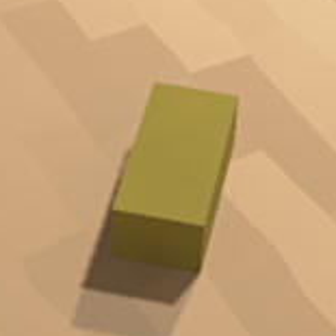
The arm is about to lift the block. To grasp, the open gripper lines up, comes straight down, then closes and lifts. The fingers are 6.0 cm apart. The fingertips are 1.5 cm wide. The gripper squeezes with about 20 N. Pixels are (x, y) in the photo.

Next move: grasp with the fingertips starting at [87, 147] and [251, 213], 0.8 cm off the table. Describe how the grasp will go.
It's held firmly, and lifts cleanly.
